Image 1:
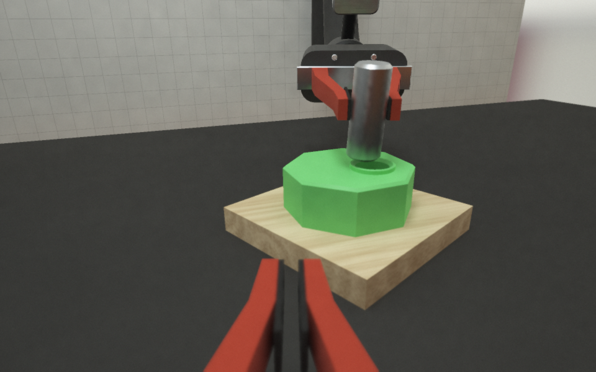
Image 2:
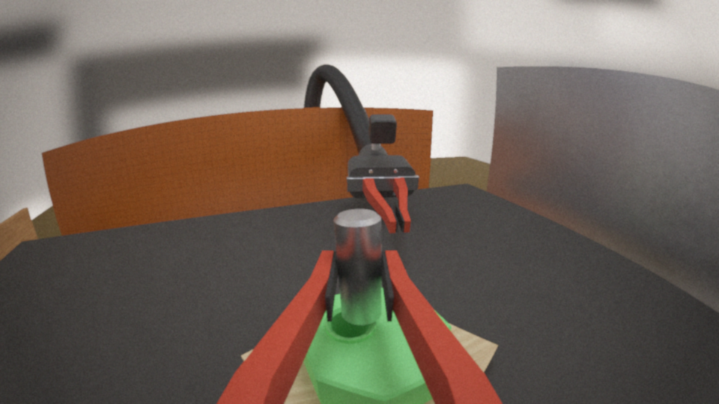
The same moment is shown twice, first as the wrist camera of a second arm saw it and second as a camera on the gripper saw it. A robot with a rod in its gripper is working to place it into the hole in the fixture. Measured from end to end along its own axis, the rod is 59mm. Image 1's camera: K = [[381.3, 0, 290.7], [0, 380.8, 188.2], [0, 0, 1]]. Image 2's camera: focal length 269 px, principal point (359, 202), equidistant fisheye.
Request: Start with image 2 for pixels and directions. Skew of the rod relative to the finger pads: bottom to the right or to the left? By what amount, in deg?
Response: right, 2°
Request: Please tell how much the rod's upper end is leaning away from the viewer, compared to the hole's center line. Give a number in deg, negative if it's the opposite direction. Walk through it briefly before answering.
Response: If it were straight, the rod would be seen about 46° from end-on
It's seen about 51° from end-on
Its upper end leans 51 - 46 = 5° away from the viewer, so its bottom points toward the viewer
So: 5
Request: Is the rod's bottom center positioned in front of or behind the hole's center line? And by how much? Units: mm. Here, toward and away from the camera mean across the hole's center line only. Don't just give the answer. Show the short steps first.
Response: Image 2: bottom at (361, 314), hole at (350, 321)
Image 1: bottom at (362, 156), hole at (372, 163)
Let g be the gap along the axis, d the offset away from image 2's camera, and s the offset to the right in image 2
s ≈ 6.6 mm
In image 2 it looks 3.4 mm out along the axis: 0.7 g + 0.71 d - 0.02 s = 3.4
In image 1 it looks 4.1 mm out along the axis: 0.95 g - 0.3 d - 0.05 s = 4.1
Solving: g = 4.8 mm, d = 0.3 mm
So: behind, 0.3 mm
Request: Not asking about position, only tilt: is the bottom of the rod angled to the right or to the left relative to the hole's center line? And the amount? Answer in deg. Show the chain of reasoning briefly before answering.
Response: Bottom at (361, 314)
50 mm back along its center line: (357, 233)
If it were straight, that would be at (363, 237)
The difference has a component of 4.9 px to the left
At about 2.12 px/mm, that's 4.9 / 2.12 = 2.3 mm
Its upper end leans asin(2.3 / 50) = 3° that way, so its bottom points to the right
So: right, 3°
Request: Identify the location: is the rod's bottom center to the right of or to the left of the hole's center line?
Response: right
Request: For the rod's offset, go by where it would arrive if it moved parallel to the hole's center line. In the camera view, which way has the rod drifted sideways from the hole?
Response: To the right
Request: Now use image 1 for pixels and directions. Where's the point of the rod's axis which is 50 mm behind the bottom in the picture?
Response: (372, 78)
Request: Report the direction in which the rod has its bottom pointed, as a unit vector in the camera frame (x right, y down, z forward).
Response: [-0.02, 0.89, 0.45]
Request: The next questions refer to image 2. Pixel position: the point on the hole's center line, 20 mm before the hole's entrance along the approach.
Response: (349, 294)
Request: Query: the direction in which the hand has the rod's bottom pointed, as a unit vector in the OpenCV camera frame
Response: [0.04, 0.96, 0.26]
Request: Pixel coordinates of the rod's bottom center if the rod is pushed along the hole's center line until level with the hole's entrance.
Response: (361, 320)
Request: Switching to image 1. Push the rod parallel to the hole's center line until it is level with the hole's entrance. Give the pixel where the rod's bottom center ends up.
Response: (362, 163)
